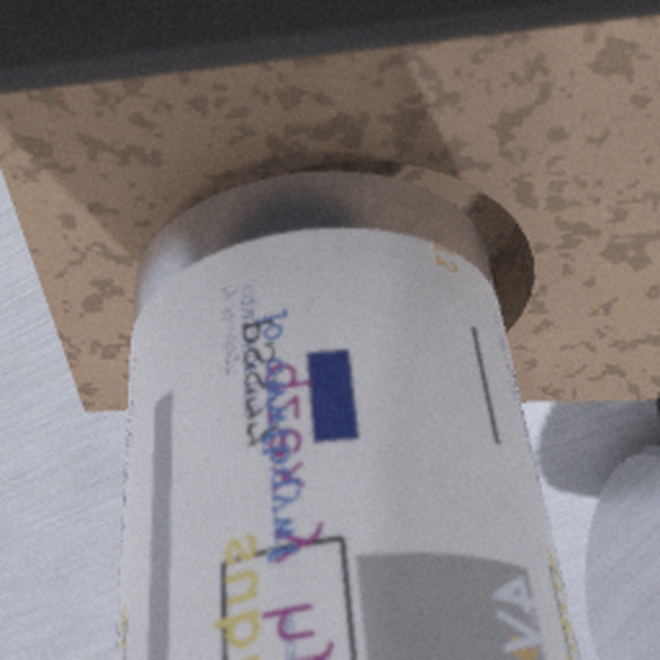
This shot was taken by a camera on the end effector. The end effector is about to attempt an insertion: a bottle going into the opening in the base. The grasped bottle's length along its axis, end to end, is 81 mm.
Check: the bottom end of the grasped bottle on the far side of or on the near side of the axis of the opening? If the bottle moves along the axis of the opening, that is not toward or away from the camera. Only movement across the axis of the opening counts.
near side

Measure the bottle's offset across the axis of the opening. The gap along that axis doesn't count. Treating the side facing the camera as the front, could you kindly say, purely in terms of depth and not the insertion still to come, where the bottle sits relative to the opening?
In front of it

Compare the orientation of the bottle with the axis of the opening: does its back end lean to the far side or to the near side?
far side

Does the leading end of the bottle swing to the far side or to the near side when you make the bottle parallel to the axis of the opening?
far side

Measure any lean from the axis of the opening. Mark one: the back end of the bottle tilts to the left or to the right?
right

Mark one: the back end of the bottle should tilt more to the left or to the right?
left

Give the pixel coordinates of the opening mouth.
(361, 283)

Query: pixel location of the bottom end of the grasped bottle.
(311, 272)

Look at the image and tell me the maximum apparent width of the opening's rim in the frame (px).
346 px

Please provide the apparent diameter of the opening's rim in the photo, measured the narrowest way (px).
221 px

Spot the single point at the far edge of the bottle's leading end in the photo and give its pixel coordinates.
(311, 355)

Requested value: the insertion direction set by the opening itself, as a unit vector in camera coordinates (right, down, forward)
[0.00, -0.63, 0.78]

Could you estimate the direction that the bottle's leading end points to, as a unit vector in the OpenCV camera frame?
[-0.11, -0.69, 0.72]

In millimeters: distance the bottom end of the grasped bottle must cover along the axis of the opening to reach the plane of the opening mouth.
4.5 mm

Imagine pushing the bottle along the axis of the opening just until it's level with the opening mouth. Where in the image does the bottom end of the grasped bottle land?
(313, 245)

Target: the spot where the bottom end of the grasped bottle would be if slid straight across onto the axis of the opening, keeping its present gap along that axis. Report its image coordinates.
(361, 309)

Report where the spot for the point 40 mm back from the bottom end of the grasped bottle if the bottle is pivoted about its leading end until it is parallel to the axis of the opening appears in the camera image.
(299, 572)
